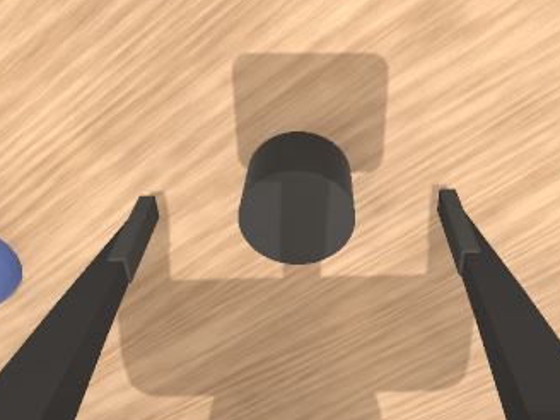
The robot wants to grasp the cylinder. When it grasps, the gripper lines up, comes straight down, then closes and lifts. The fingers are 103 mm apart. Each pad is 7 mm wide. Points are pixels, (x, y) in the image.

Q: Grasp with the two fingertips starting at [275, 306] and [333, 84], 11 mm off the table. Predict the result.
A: It's held firmly, and lifts cleanly.
